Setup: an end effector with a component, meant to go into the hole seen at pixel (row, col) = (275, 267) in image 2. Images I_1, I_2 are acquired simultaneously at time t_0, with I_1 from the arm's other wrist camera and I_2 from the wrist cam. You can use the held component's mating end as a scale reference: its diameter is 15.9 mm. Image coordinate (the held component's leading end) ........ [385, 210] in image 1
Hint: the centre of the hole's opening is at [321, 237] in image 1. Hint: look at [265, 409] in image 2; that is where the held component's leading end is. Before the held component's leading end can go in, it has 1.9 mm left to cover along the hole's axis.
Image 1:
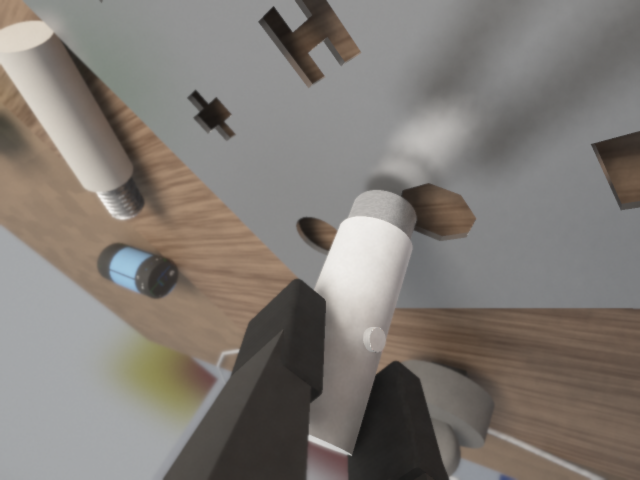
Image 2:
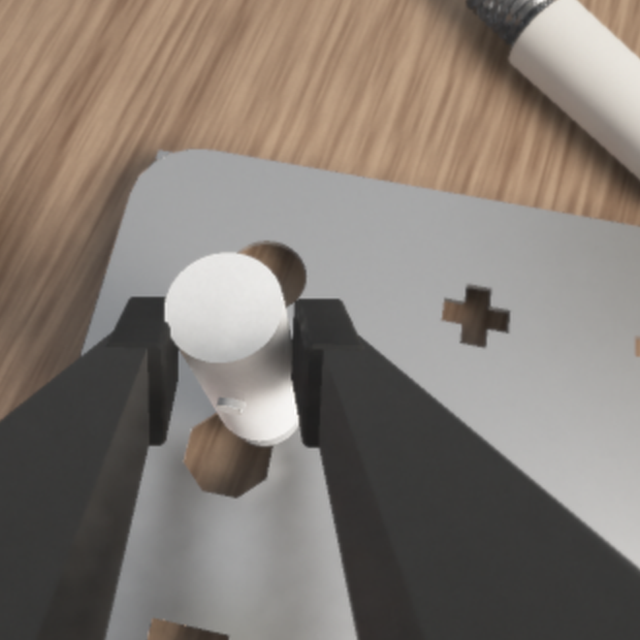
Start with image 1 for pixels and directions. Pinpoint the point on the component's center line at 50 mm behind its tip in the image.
[313, 414]

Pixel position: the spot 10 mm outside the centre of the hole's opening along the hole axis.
[305, 261]

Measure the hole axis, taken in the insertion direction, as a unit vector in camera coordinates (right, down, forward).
[0.47, -0.72, 0.51]

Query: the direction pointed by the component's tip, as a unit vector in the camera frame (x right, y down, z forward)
[0.35, -0.81, 0.46]

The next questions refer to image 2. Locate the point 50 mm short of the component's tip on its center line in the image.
[227, 317]

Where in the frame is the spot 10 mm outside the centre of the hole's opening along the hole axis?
[269, 255]

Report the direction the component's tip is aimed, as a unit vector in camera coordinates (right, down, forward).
[0.15, 0.38, 0.91]

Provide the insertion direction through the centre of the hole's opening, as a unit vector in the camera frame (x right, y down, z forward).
[0.00, 0.38, 0.92]

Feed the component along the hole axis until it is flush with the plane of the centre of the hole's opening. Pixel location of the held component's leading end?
[265, 412]

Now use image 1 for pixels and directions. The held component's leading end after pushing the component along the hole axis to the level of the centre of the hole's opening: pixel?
[388, 204]

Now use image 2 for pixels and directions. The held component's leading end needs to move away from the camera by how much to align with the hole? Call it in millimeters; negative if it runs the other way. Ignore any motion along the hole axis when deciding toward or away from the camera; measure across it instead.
32.6

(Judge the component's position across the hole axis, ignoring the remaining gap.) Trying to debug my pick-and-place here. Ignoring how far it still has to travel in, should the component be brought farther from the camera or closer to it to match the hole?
Farther
